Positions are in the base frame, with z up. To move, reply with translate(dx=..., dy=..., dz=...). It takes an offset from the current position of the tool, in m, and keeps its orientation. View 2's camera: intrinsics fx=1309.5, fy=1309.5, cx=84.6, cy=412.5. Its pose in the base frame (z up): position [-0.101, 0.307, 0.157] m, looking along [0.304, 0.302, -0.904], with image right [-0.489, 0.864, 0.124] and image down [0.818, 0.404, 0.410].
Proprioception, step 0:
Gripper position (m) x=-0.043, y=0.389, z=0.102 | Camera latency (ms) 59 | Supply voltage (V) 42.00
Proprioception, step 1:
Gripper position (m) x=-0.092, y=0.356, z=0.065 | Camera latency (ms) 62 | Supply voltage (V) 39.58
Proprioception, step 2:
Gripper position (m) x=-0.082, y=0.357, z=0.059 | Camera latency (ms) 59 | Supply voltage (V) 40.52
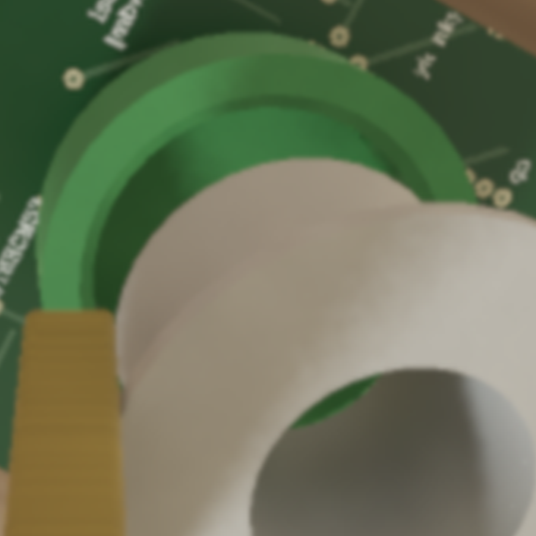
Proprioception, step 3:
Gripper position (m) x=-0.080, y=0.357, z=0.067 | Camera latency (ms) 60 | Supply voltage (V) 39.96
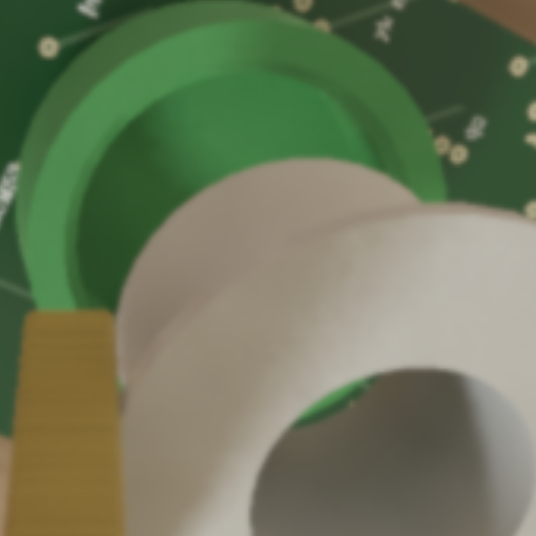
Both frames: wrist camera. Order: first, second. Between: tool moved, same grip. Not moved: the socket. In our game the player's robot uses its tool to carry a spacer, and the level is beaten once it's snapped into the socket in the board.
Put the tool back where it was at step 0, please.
translate(dx=0.037, dy=0.032, dz=0.035)
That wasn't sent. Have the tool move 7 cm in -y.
translate(dx=0.000, dy=-0.070, dz=0.000)
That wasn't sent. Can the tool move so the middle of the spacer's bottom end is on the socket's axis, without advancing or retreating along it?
translate(dx=-0.002, dy=-0.001, dz=0.000)
